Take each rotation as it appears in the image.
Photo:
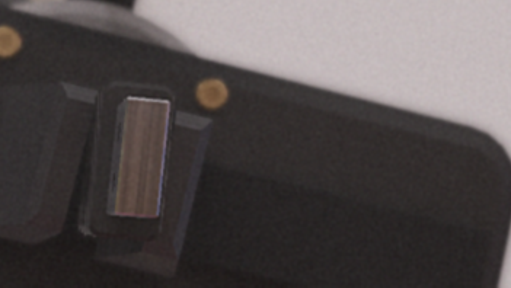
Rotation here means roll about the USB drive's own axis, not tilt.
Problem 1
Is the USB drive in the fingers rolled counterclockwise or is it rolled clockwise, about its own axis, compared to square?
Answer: counterclockwise
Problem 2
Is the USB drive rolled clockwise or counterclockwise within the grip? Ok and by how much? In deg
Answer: counterclockwise, 8°
